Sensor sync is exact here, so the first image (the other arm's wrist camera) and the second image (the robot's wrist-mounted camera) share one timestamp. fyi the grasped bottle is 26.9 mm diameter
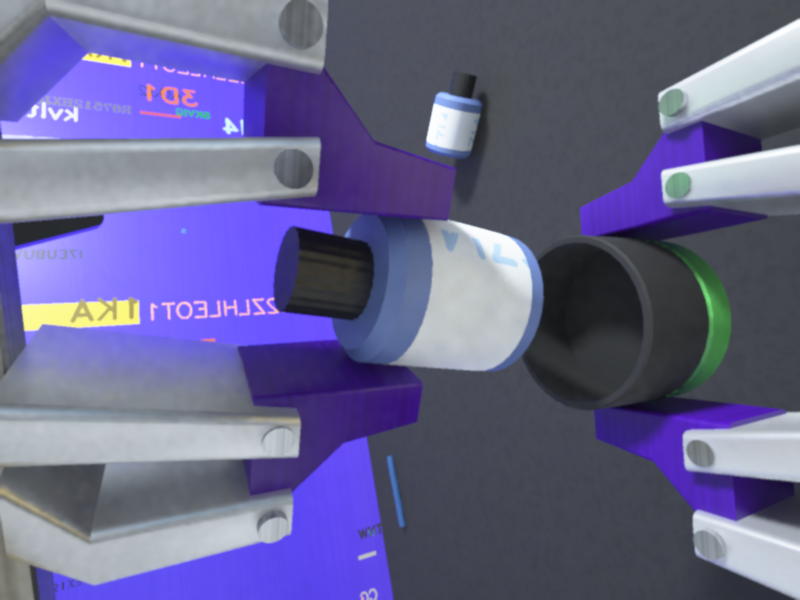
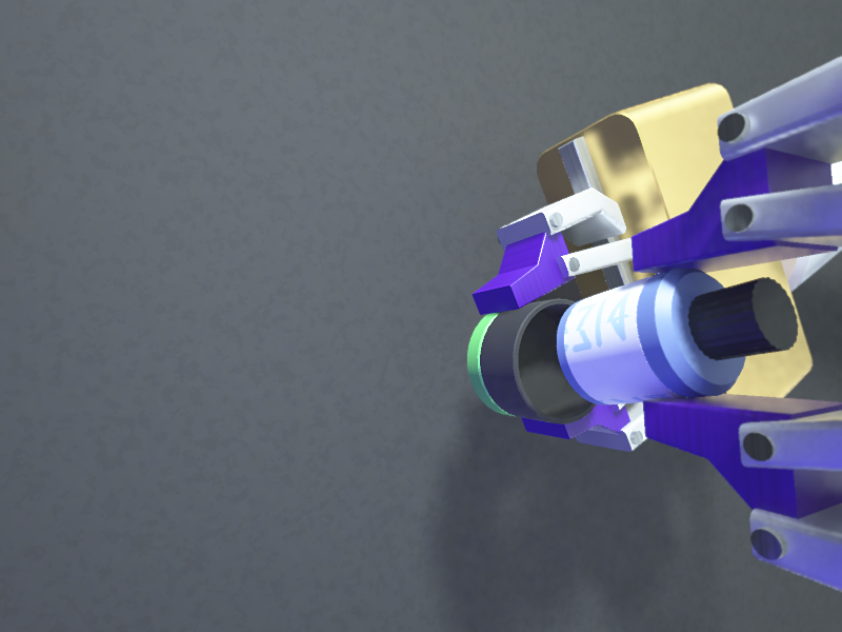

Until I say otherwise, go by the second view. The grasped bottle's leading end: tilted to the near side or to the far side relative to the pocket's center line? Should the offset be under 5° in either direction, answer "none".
none
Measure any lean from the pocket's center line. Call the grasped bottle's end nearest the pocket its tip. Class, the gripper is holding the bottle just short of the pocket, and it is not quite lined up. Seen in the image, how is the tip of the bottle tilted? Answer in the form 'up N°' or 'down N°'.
down 9°
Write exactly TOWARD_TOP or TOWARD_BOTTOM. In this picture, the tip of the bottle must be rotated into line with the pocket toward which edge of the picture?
TOWARD_TOP
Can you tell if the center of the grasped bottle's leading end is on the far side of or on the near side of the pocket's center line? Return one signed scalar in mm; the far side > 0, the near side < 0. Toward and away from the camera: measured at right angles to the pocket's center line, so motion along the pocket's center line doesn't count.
-5.1
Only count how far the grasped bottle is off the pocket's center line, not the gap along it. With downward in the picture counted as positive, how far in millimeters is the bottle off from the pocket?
-2.3 mm
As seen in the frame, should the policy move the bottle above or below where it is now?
Below
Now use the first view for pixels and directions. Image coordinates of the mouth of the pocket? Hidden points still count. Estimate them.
(570, 322)
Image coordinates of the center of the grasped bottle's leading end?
(499, 304)
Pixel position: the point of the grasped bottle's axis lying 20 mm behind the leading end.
(414, 290)
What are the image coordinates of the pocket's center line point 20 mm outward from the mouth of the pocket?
(493, 325)
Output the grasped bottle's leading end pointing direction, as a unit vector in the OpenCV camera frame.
[0.86, 0.13, 0.49]
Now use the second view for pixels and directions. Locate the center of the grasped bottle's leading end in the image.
(592, 352)
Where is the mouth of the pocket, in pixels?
(564, 360)
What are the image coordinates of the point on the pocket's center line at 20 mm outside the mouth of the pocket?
(620, 361)
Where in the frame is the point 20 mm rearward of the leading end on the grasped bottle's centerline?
(659, 337)
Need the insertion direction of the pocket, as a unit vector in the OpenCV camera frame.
[-0.45, 0.07, 0.89]
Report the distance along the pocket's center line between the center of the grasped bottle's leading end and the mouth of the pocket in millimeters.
15.6 mm
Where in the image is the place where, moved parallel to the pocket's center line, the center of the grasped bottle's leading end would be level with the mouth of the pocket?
(550, 352)
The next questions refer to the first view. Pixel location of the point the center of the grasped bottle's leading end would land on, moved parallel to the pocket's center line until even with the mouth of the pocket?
(556, 303)
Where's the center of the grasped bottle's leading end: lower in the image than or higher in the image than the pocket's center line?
Higher
